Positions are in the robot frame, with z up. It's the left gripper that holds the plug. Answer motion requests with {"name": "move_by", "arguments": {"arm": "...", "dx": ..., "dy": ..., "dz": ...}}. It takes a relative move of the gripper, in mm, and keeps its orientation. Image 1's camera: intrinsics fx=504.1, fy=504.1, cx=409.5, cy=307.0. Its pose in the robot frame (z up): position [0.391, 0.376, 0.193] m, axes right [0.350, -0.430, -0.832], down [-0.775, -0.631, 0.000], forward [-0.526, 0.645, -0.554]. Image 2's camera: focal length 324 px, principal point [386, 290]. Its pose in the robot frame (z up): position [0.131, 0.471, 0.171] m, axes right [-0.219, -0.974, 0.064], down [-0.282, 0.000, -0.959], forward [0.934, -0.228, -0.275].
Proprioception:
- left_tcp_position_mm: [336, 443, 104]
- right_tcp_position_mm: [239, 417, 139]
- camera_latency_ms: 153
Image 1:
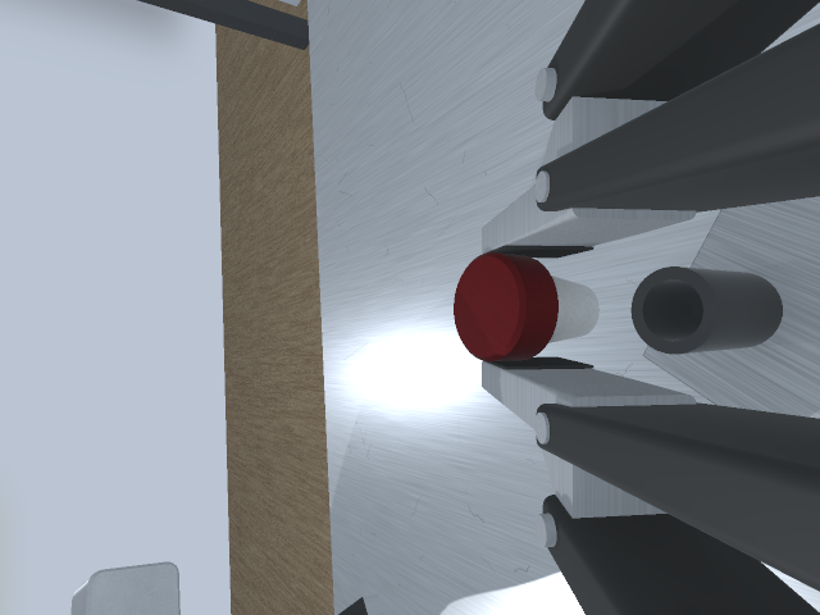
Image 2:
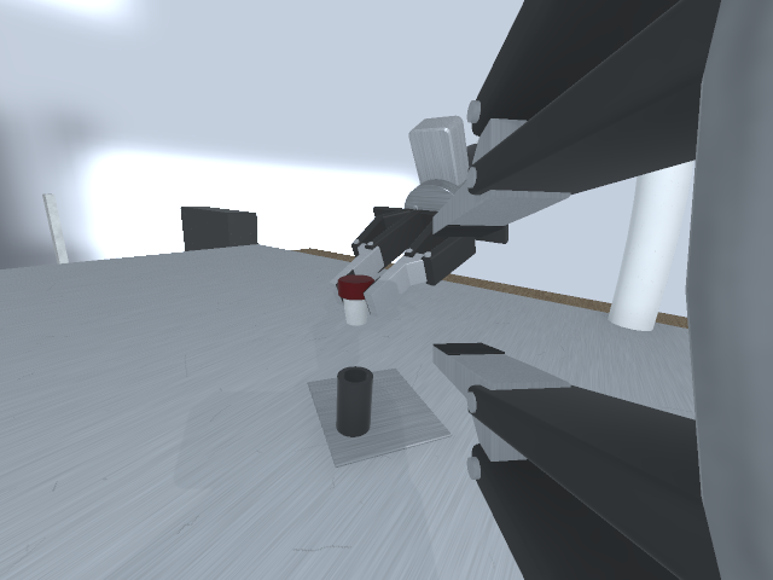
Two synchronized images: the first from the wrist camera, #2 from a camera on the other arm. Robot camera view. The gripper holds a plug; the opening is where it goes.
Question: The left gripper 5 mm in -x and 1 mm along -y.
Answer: {"name": "move_by", "arguments": {"arm": "left", "dx": -5, "dy": -1, "dz": 0}}
